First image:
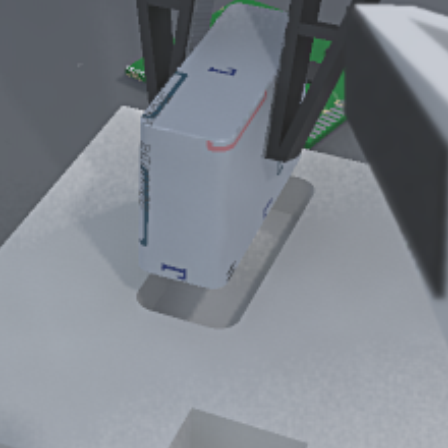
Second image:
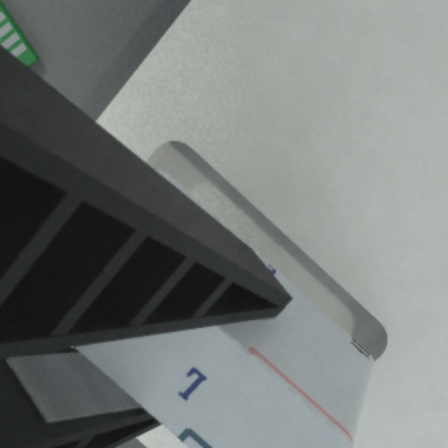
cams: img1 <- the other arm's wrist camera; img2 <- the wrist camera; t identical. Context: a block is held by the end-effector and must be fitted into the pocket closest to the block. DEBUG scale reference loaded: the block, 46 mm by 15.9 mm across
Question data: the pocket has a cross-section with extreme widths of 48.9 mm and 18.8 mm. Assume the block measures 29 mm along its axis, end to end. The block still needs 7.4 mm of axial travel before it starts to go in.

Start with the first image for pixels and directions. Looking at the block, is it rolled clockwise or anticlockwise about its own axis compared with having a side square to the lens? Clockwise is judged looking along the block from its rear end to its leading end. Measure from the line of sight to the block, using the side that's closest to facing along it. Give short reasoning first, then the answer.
Across its leading end, its midline runs from (182, 197) to (266, 218)
Square to the camera, that would run from (179, 205) to (268, 210)
So it's rolled about 18° clockwise
Final answer: clockwise
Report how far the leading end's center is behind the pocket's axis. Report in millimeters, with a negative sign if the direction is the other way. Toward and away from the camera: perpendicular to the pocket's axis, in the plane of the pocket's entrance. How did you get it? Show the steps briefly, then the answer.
The first image: leading end at (223, 208), pocket at (230, 240)
The second image: leading end at (237, 298), pocket at (248, 275)
Let g be the gap along the axis, d the offset away from the first image's camera, and s the offset to the right in the first image
s ≈ -1.4 mm
In the first image it looks 5.6 mm out along the axis: 0.81 g + 0.59 d = 5.6
In the second image it looks 0.9 mm across the axis (right is positive): -0.97 d - 0.25 s = 0.9
Solving: g = 7.3 mm, d = -0.6 mm
Final answer: -0.6
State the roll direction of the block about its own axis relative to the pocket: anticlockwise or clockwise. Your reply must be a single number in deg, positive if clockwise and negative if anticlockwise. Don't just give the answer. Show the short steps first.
Across its leading end, its midline runs from (182, 197) to (266, 218)
Matched to the pocket, that would run from (182, 197) to (265, 218)
So it's rolled about 1° anticlockwise
Final answer: -1
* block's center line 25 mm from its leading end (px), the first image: (229, 88)
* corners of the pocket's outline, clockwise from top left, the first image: (228, 160), (320, 182), (231, 334), (128, 304)
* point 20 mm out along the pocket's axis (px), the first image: (234, 147)
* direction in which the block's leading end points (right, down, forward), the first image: [-0.01, 0.88, 0.48]
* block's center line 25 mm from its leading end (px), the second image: (192, 357)
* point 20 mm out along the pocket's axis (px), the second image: (216, 315)
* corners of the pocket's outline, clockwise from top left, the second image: (172, 129), (398, 339), (320, 413), (102, 214)
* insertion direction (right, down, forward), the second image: [0.20, -0.30, 0.93]
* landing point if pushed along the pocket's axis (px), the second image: (248, 285)
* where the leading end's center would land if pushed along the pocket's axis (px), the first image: (222, 241)
